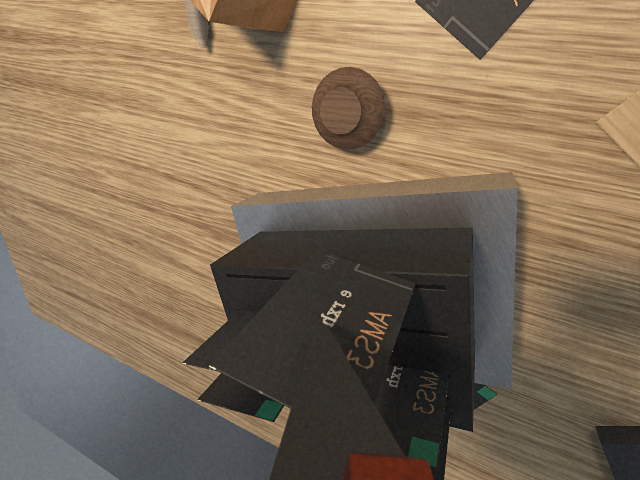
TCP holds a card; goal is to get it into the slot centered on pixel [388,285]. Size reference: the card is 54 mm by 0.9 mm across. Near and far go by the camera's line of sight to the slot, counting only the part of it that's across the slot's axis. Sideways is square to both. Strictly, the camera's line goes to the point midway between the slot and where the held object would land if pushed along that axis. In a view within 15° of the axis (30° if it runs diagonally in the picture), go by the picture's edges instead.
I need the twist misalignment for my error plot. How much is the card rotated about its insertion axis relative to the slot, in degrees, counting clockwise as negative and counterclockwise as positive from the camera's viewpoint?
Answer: -19.0°

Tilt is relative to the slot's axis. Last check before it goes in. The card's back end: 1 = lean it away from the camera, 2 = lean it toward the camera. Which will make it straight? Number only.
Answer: 2

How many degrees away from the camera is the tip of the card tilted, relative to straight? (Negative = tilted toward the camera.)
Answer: -2.6°

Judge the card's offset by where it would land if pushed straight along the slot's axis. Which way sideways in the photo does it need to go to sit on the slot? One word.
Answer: right

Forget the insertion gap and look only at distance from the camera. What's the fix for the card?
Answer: Move it away from the camera.

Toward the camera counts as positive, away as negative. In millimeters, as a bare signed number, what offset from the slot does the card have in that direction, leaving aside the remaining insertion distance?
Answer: 4

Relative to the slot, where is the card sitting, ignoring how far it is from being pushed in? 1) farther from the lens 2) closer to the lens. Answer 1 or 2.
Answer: 2
